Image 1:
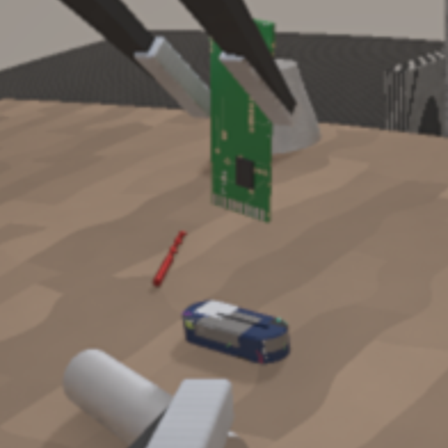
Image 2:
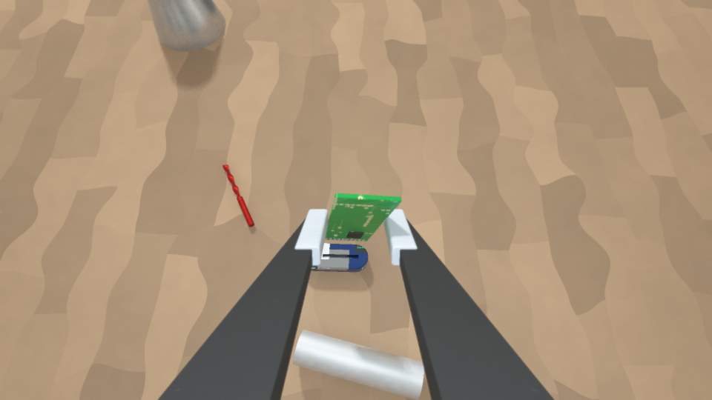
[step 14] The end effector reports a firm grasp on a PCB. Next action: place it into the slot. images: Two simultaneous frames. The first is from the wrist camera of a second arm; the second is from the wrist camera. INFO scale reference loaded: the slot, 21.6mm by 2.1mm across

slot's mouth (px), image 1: (242,320)
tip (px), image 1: (240,212)
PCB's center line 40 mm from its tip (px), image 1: (241,87)
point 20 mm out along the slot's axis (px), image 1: (235,263)
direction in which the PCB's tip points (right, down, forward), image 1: [-0.07, 0.79, 0.60]
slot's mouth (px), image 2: (340,256)
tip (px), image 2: (345,238)
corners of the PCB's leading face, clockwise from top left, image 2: (324,236), (366,238), (366,241), (323,239)
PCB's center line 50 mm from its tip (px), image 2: (363,207)
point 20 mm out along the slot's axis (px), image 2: (338,247)
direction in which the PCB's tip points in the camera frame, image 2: [-0.15, 0.33, 0.93]
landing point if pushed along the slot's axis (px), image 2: (347,256)
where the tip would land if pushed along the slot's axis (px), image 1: (252,323)
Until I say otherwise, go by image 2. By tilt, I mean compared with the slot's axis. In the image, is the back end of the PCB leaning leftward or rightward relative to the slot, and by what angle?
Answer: Rightward, 9°
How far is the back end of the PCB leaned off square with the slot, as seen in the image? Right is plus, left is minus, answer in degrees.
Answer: 9°
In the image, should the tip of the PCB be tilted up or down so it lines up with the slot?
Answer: down
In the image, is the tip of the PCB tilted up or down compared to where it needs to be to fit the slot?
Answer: up
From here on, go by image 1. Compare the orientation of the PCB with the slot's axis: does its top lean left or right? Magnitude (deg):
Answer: right, 5 deg
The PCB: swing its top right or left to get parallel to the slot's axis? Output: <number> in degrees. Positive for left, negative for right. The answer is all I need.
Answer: +5
